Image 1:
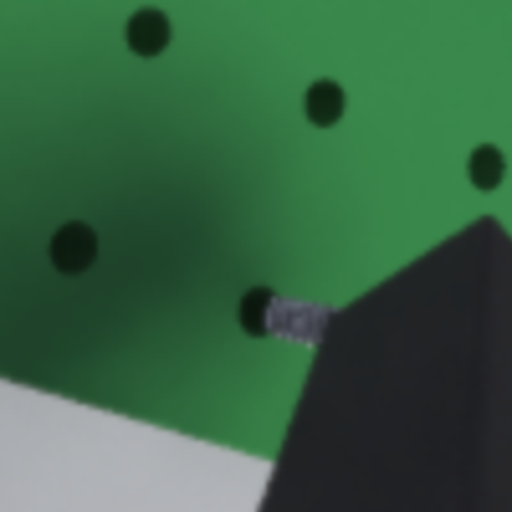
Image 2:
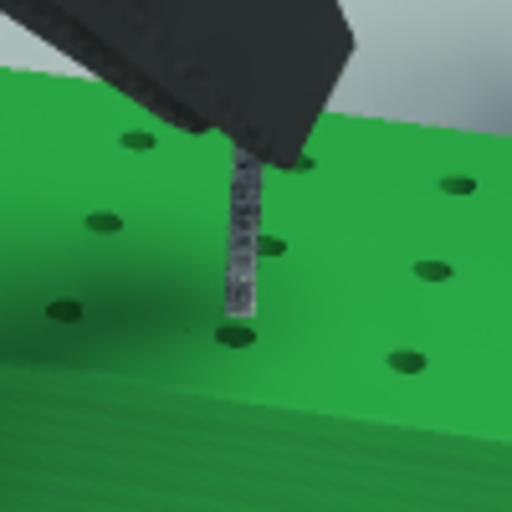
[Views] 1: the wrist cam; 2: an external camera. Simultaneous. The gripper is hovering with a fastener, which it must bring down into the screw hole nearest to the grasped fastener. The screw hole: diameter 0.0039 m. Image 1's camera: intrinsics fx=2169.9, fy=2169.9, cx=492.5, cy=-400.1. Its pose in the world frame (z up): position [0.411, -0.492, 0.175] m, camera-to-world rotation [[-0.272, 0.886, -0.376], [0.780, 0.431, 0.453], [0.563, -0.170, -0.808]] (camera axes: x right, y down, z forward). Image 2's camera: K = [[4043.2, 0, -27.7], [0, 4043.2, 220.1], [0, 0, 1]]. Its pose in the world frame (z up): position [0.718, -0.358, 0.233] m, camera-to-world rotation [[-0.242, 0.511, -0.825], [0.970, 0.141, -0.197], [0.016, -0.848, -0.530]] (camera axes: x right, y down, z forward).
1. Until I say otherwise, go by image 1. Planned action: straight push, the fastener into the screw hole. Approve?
Yes. It's lined up and straight, so guide it straight in.
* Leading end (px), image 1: (281, 317)
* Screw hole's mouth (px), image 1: (260, 311)
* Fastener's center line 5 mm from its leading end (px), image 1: (314, 324)
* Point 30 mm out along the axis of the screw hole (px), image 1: (479, 354)
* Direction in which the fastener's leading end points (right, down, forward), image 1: [-0.56, 0.17, 0.81]
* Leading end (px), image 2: (239, 310)
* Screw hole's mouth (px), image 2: (235, 335)
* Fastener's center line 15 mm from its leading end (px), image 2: (247, 175)
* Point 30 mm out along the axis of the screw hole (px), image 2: (251, 60)
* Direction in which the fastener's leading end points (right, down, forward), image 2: [-0.02, 0.85, 0.53]
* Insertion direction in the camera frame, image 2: [-0.02, 0.85, 0.53]
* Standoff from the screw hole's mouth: 3 mm
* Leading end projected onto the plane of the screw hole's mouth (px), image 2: (237, 336)
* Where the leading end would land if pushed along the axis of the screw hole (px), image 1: (262, 313)
